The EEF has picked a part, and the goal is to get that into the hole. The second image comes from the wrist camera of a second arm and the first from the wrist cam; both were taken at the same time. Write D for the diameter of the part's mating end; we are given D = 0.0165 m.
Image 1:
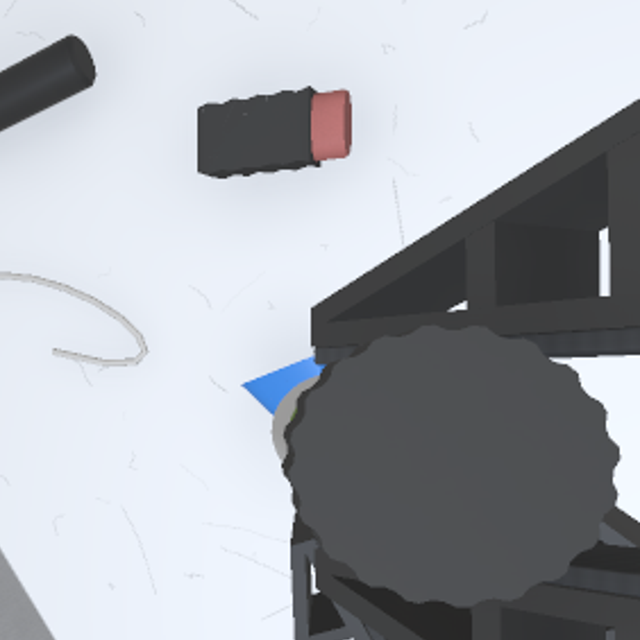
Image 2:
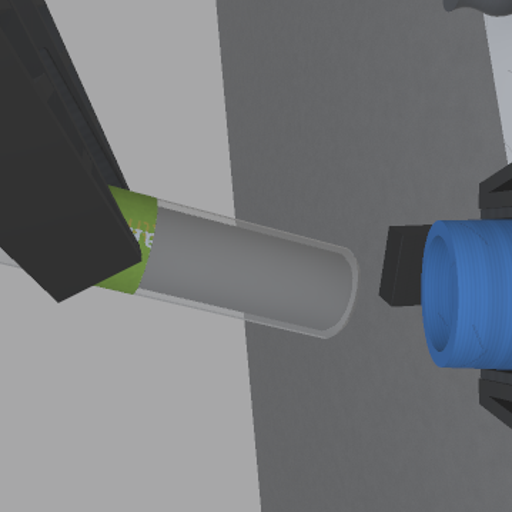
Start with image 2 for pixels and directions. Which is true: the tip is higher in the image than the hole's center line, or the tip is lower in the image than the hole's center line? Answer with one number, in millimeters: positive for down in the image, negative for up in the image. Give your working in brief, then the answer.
Tip at (337, 293), hole at (437, 293)
Gap along the axis ≈ 14.5 mm
Pushed straight in, it lands at (424, 294)
Its miss has a component of 1.5 px down in the image
Scale that way ≈ 6.09 px/mm
Offset = 1.5 / 6.09 = 0.2 mm
Answer: +0.2
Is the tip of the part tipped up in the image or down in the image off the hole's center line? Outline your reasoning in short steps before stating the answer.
Tip at (337, 293)
30 mm back along its center line: (175, 253)
If it were straight, that would be at (170, 292)
The difference has a component of 36.2 px up in the image
At about 5.67 px/mm, that's 36.2 / 5.67 = 6.4 mm
Its back end leans asin(6.4 / 30) = 12° that way, so its tip points down in the image
Answer: down
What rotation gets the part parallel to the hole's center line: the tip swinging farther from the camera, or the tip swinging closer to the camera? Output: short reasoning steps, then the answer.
If it were straight, the part would be seen about 85° from end-on
It's seen about 63° from end-on
Its back end leans 85 - 63 = 22° closer to the camera, so its tip points farther from the camera
Answer: closer
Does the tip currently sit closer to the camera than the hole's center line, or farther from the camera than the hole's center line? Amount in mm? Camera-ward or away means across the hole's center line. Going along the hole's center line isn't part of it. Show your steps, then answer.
Image 2: tip at (337, 293), hole at (437, 293)
Image 1: tip at (335, 431), hole at (392, 503)
Let g be the gap along the axis, d the offset away from image 2's camera, and s the offset downward in image 2
s ≈ 0.2 mm
In image 2 it looks 16.1 mm out along the axis: 0.97 g + 0.23 d = 16.1
In image 1 it looks 11.3 mm out along the axis: 0.27 g + 0.84 d + 0.47 s = 11.3
Solving: g = 14.5 mm, d = 8.7 mm
Answer: farther, 8.7 mm
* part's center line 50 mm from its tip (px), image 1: (394, 449)
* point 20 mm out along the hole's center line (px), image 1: (353, 478)
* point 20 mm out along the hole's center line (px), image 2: (307, 292)
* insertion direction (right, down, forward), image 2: [0.98, 0.00, -0.19]
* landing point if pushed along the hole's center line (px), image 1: (363, 451)
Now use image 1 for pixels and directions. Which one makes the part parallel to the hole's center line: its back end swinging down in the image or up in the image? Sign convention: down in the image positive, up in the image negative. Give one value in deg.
-18
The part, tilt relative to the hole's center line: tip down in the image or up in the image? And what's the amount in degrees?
up, 18°
